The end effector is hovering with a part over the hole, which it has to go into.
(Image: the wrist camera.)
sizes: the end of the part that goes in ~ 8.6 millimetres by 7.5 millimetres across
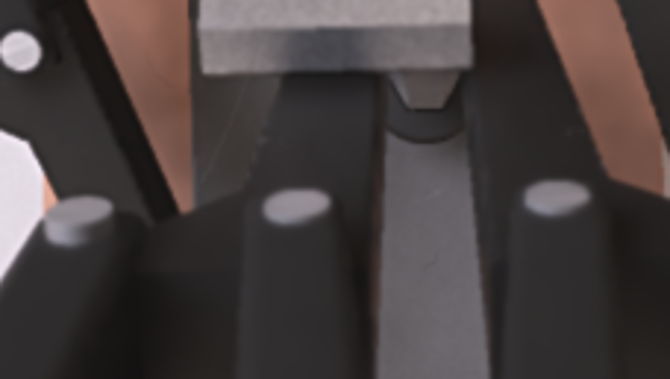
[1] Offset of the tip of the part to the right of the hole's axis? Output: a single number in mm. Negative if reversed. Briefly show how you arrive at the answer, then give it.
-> Leading end at x=424, y=81, hole at x=424, y=80
Gap along the axis ≈ 0.2 mm
Pushed straight in, it lands at x=424, y=81
Its miss has a component of 0.1 px to the right
Scale that way ≈ 7.55 px/mm
Offset = 0.1 / 7.55 = 0.0 mm
Answer: 0.0
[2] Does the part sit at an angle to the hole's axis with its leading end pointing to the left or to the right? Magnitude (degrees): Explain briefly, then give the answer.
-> Leading end at x=424, y=81
50 mm back along its center line: x=423, y=39
If it were straight, that would be at x=425, y=40
The difference has a component of 1.8 px to the left
At about 10.14 px/mm, that's 1.8 / 10.14 = 0.2 mm
Its top leans asin(0.2 / 50) = 0° that way
Answer: 0°
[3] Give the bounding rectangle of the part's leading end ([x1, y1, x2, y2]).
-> [398, 56, 451, 105]
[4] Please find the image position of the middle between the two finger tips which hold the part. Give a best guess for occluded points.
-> x=423, y=41
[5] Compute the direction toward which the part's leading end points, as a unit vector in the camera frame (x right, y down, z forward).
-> [-0.09, 0.06, 0.99]
